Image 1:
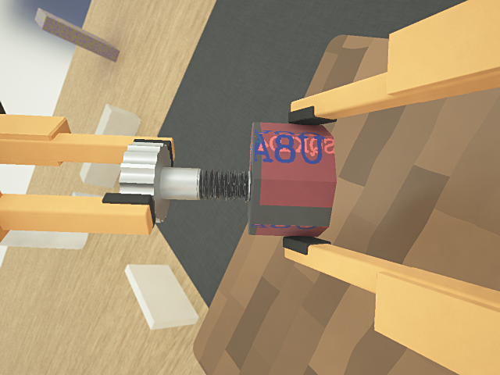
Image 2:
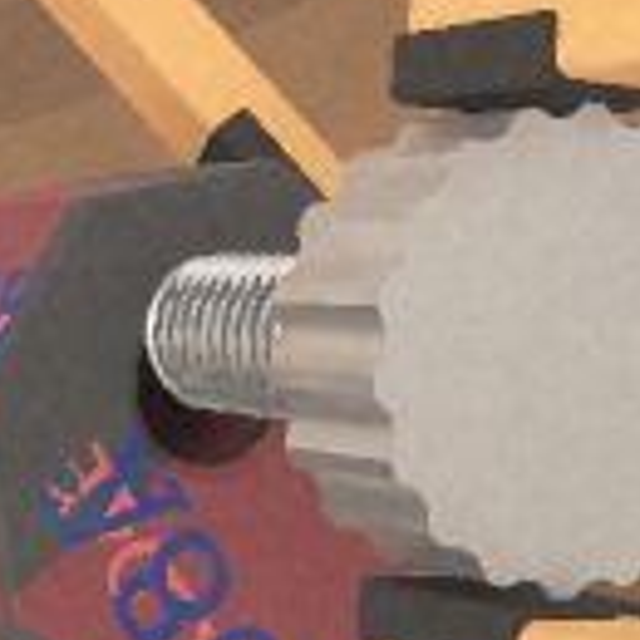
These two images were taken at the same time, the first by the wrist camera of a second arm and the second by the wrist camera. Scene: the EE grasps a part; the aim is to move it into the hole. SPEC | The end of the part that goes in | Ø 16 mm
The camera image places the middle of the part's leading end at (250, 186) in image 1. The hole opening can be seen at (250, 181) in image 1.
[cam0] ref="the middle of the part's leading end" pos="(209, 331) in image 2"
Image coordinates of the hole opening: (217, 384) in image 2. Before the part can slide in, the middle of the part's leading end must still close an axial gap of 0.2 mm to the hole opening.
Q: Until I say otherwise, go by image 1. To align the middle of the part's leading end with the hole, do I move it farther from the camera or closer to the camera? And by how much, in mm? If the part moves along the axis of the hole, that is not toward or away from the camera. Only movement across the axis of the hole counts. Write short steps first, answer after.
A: Image 1: leading end at (250, 186), hole at (250, 181)
Image 2: leading end at (209, 331), hole at (217, 384)
Let g be the gap along the axis, d the offset away from image 1's camera, and s the offset downward in image 1
s ≈ 2.3 mm
In image 1 it looks 0.0 mm out along the axis: 1.0 g + 0.03 d = 0.0
In image 2 it looks -5.3 mm across the axis (down is positive): 0.75 d - 0.66 s = -5.3
Solving: g = 0.2 mm, d = -5.0 mm
=> farther, 5.0 mm
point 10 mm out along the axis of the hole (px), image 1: (230, 181)
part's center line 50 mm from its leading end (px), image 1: (147, 182)
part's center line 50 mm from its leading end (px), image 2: (522, 348)
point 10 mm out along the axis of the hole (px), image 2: (269, 389)
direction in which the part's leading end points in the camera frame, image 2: [-0.45, -0.06, 0.89]
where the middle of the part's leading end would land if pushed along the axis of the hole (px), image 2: (209, 330)
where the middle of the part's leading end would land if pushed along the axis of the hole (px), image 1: (250, 186)
